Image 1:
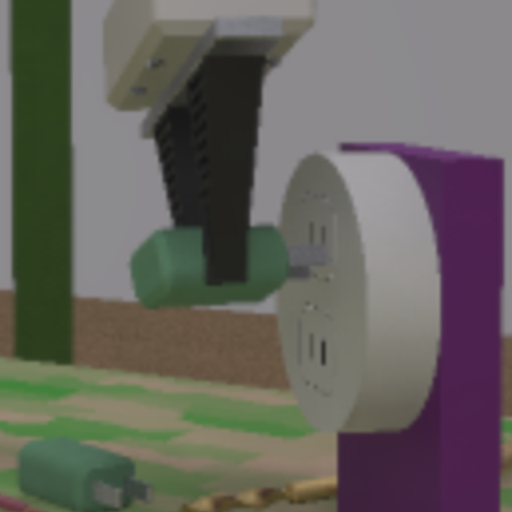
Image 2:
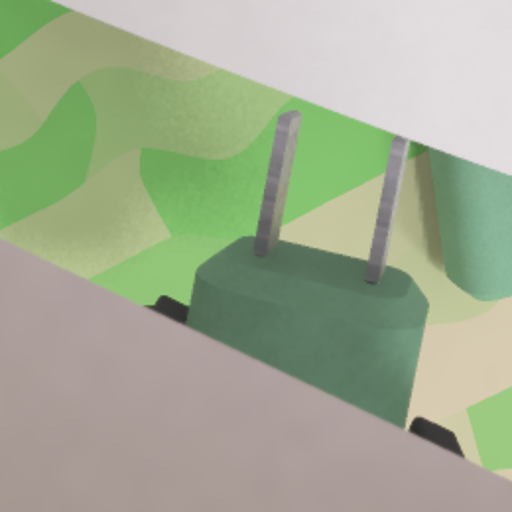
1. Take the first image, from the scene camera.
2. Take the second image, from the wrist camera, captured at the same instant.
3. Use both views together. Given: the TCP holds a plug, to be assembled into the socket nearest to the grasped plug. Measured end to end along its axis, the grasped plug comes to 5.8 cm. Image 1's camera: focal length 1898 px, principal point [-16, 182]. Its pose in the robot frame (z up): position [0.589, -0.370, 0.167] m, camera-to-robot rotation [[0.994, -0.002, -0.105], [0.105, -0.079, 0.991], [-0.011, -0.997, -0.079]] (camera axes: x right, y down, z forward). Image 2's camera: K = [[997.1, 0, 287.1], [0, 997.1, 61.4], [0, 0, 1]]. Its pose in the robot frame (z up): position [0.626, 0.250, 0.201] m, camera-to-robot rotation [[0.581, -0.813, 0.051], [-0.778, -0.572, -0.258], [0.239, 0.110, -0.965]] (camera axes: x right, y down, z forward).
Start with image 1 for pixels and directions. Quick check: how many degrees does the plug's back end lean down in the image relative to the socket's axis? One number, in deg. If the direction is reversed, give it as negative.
0.9
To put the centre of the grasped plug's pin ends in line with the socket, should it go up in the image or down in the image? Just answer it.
up
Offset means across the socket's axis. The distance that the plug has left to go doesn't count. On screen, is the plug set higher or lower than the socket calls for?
lower
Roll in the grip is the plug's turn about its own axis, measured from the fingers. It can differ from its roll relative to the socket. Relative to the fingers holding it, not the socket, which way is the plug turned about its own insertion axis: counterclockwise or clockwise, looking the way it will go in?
Counterclockwise
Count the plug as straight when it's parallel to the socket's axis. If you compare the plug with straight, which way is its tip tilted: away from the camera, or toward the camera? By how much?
Away from the camera, 10.6 degrees
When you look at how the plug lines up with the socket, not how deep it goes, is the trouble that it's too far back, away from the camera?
No
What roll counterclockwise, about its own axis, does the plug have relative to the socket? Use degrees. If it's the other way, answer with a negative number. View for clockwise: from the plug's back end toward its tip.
26.3
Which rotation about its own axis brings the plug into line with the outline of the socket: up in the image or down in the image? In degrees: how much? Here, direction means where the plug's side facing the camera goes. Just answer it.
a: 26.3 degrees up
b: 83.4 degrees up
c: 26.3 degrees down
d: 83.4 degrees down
c
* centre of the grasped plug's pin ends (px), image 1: [319, 261]
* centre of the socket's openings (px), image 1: [317, 237]
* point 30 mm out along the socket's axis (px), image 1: [223, 239]
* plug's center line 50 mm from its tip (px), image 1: [170, 268]
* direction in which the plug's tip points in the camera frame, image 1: [0.94, -0.03, 0.34]
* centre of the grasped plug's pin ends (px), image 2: [345, 123]
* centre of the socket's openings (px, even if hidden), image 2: [295, 83]
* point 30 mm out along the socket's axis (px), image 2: [191, 355]
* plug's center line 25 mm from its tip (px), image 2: [304, 340]
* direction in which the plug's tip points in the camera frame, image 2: [0.18, -0.98, -0.06]
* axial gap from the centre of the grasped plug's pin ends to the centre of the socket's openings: 2.5 mm
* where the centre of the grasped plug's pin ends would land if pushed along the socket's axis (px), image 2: [353, 103]
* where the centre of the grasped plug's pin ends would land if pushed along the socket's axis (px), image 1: [326, 261]
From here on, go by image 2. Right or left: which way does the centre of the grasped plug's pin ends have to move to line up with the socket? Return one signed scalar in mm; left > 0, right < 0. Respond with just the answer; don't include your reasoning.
6.5
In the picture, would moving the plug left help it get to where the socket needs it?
Yes
